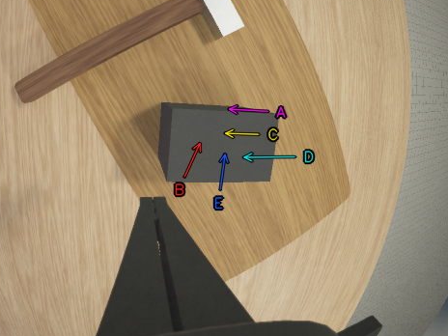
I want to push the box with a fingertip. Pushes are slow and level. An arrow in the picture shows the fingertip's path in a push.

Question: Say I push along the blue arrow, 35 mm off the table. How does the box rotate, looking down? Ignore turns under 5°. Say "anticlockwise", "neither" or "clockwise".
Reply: anticlockwise
